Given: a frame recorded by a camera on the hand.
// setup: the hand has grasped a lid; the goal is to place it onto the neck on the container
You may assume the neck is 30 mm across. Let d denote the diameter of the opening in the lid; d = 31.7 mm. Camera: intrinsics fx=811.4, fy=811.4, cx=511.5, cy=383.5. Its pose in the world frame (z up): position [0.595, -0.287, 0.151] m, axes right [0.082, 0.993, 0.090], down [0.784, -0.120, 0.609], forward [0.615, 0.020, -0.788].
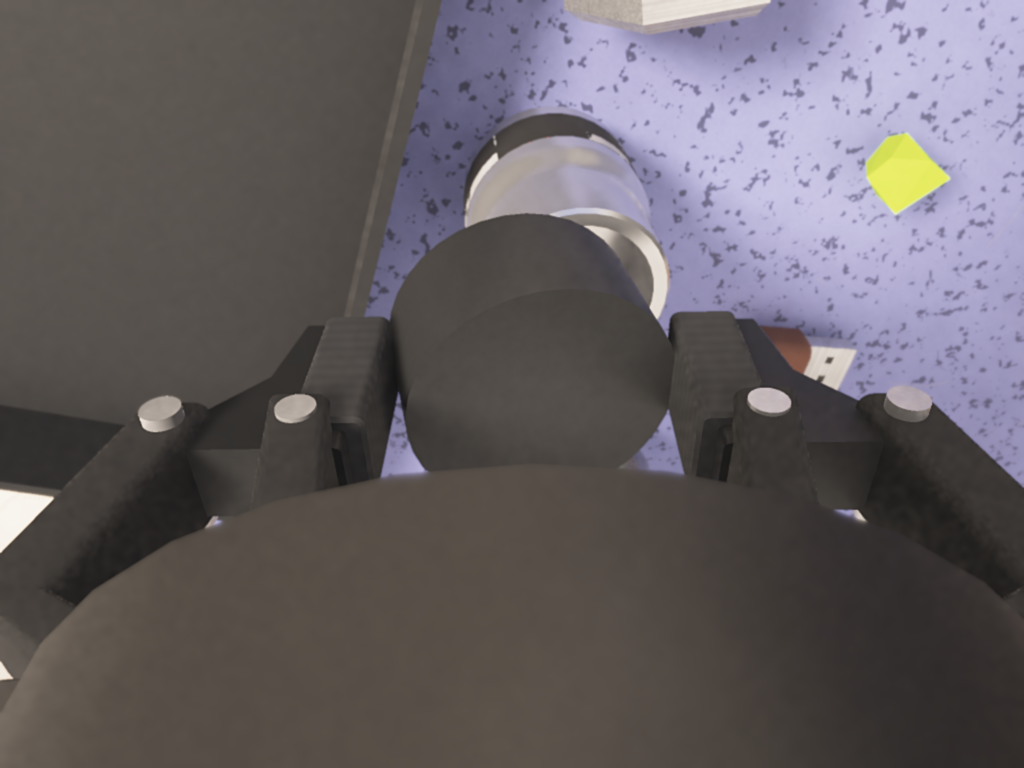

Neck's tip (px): [578, 296]
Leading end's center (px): [512, 323]
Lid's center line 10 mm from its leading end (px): [528, 365]
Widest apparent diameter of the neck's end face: 181 px
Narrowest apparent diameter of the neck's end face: 151 px
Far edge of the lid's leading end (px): [534, 408]
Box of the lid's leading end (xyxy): [388, 212, 628, 415]
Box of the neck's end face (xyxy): [488, 213, 666, 368]
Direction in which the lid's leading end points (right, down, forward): [-0.22, -0.63, 0.74]
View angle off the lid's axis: 38°
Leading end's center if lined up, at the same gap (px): [589, 334]
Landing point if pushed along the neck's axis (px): [505, 284]
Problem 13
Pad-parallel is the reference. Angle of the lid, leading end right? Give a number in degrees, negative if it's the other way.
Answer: -13
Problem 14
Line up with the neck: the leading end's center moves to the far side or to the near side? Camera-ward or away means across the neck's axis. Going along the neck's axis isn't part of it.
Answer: Far side
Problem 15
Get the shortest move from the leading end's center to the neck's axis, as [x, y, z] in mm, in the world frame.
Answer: [3.6, 11.3, 0.0]
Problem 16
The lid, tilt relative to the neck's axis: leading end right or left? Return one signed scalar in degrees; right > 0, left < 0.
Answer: -7
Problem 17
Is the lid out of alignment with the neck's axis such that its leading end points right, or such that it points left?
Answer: Left
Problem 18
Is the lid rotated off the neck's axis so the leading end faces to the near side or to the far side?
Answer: Near side
